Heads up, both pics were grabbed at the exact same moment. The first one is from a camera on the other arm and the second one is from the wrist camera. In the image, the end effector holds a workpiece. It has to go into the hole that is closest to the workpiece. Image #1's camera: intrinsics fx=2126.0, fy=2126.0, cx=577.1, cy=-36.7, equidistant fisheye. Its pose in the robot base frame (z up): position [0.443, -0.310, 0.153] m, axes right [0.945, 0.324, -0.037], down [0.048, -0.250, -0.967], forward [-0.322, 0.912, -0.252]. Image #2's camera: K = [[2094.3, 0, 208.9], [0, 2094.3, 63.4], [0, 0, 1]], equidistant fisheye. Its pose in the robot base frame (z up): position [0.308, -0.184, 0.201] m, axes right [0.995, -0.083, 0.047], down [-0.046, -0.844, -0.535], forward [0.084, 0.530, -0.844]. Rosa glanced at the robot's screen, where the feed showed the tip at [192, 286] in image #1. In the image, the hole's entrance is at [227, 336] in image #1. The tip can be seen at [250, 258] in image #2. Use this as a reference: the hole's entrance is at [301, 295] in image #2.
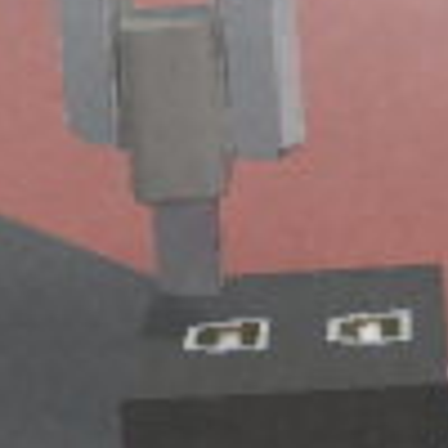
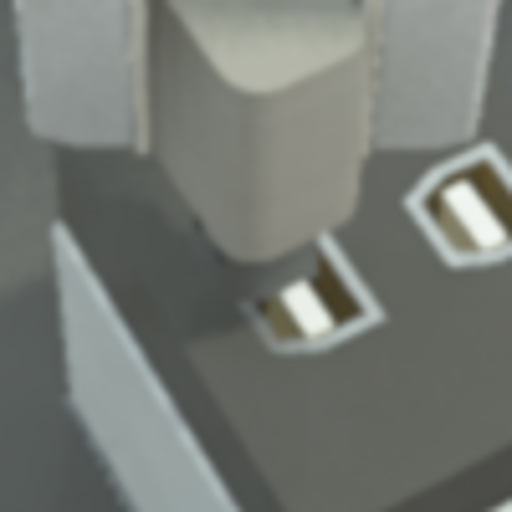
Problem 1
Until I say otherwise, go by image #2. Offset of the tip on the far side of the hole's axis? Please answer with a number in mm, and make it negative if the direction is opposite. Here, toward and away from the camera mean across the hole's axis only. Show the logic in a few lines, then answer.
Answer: Image #2: tip at [250, 258], hole at [301, 295]
Image #1: tip at [192, 286], hole at [227, 336]
Let g be the gap along the axis, d the offset away from image #2's camera, and s the offset to the right in image #2
s ≈ -4.2 mm
In image #2 it looks 2.5 mm out along the axis: 0.51 g + 0.86 d + 0.02 s = 2.5
In image #1 it looks 6.2 mm out along the axis: 0.94 g + 0.25 d - 0.21 s = 6.2
Solving: g = 5.8 mm, d = -0.4 mm
=> -0.4
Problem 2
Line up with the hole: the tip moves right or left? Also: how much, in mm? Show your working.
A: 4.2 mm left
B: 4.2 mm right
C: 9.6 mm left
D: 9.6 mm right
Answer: Tip at [250, 258], hole at [301, 295]
Gap along the axis ≈ 5.7 mm
Pushed straight in, it lands at [248, 296]
Its miss has a component of 52.6 px left
Scale that way ≈ 12.49 px/mm
Offset = 52.6 / 12.49 = 4.2 mm
=> B
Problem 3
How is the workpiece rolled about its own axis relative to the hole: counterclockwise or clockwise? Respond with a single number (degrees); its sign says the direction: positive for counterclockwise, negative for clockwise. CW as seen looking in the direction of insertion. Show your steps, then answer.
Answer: Across its tip, its midline runs from [209, 279] to [290, 239]
Matched to the hole, that would run from [209, 278] to [290, 239]
So it's rolled about 1° counterclockwise
=> 1
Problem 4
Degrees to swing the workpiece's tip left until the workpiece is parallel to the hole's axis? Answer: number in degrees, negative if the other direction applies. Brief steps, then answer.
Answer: Tip at [250, 258]
30 mm back along its center line: [258, 19]
If it were straight, that would be at [260, 22]
The difference has a component of 1.9 px left
At about 15.14 px/mm, that's 1.9 / 15.14 = 0.1 mm
Its tail end leans asin(0.1 / 30) = 0° that way
=> 0
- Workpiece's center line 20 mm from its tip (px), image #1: [177, 120]
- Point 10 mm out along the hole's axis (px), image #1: [219, 254]
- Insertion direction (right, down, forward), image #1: [0.04, 0.98, 0.17]
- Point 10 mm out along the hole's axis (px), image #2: [307, 229]
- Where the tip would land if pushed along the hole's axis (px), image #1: [196, 332]
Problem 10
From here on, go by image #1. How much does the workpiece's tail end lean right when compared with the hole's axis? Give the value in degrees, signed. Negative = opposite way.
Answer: 0
